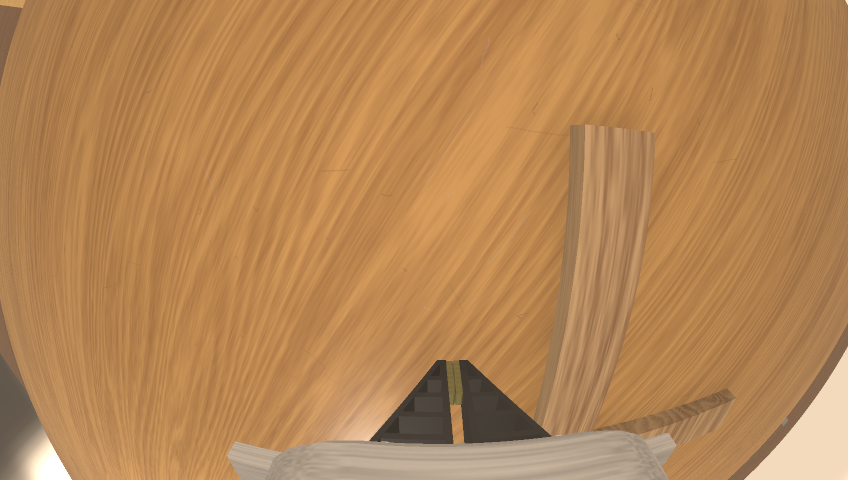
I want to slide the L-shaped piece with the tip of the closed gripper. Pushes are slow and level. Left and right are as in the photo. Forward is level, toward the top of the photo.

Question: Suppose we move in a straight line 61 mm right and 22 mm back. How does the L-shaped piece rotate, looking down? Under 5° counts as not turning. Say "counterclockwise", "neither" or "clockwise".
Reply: neither
